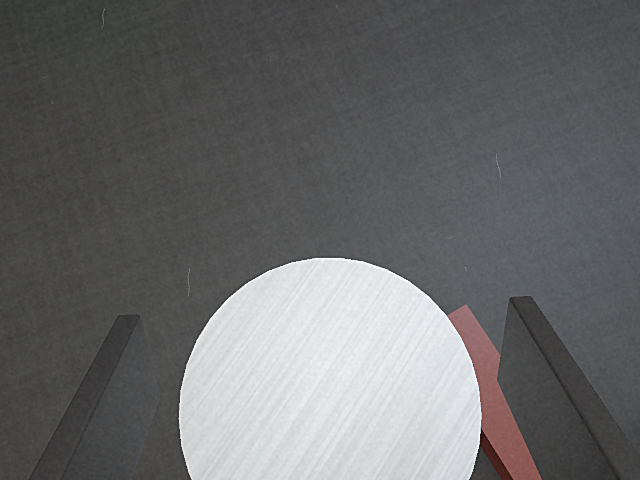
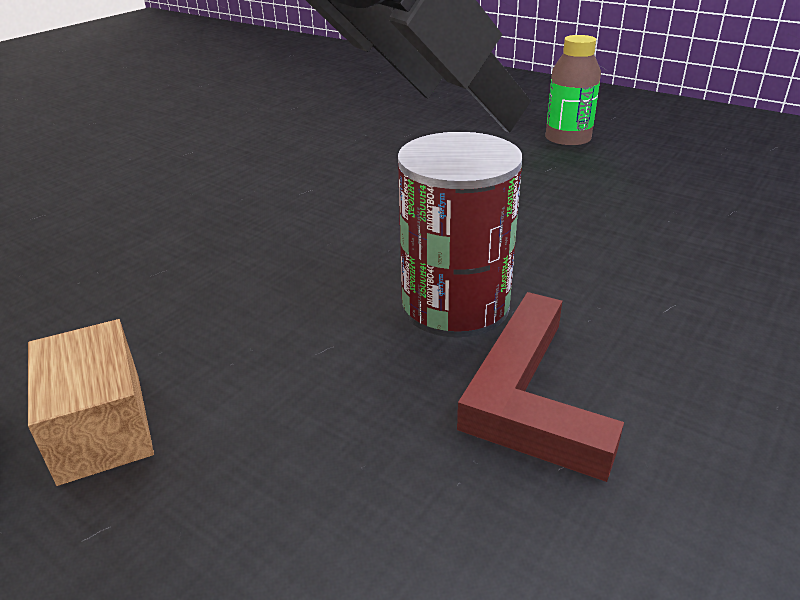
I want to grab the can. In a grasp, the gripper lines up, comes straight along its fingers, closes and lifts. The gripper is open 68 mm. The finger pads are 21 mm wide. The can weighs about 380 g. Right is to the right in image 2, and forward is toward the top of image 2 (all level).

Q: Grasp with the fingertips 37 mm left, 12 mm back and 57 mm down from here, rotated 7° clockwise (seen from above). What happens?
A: A finger hits the can on the way in.
